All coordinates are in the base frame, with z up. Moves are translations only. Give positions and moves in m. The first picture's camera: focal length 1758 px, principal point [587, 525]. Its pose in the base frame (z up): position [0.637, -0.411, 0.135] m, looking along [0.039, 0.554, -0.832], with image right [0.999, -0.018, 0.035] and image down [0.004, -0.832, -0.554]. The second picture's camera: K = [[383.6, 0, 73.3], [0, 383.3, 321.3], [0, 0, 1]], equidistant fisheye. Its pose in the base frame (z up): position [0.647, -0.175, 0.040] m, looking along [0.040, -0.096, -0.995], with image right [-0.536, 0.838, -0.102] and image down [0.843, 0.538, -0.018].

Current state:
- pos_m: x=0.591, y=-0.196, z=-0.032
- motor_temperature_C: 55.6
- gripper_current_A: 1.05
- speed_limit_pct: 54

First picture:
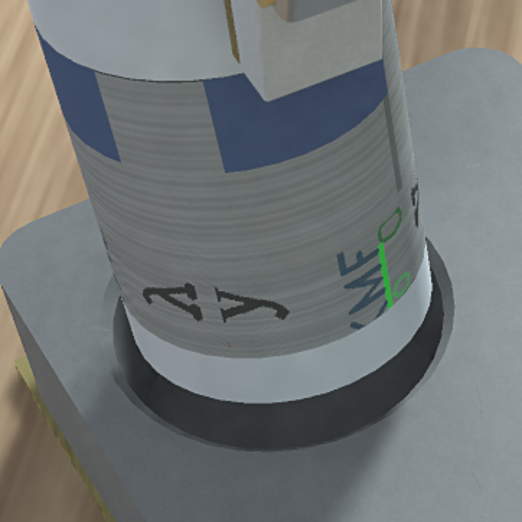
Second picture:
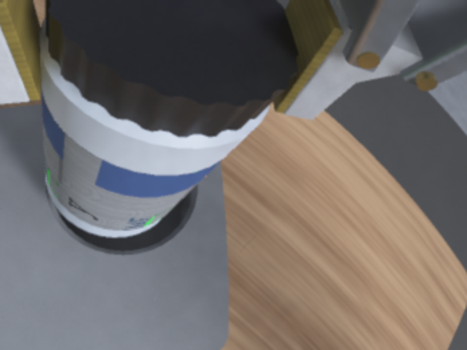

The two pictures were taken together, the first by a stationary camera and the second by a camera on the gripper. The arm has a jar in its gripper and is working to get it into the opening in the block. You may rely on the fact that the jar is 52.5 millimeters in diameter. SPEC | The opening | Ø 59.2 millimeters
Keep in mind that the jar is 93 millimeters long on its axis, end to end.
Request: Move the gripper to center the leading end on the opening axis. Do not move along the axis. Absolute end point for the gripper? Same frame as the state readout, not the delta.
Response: x=0.589, y=-0.192, z=-0.032
